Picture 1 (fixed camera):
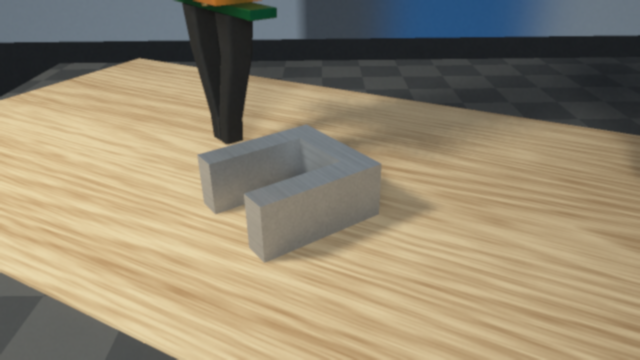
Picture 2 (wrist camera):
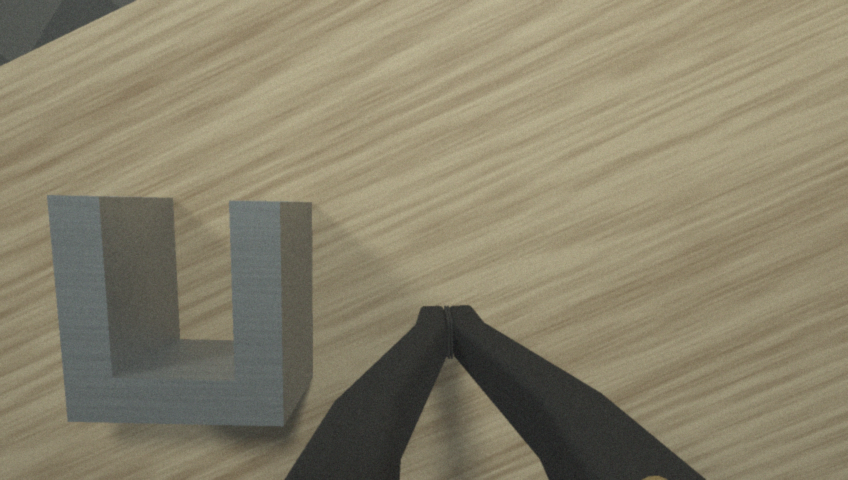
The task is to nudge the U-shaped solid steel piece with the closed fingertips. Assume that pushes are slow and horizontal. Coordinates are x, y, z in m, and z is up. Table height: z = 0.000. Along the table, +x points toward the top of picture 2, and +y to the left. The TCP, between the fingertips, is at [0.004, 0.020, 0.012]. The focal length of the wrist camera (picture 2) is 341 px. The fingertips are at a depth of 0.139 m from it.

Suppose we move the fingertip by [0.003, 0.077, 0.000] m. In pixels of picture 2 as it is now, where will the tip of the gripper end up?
[255, 316]

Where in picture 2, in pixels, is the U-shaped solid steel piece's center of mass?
[202, 317]

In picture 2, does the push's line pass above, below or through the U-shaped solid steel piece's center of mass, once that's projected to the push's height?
Through it

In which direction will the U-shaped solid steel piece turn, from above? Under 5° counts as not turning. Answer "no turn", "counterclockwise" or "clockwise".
no turn
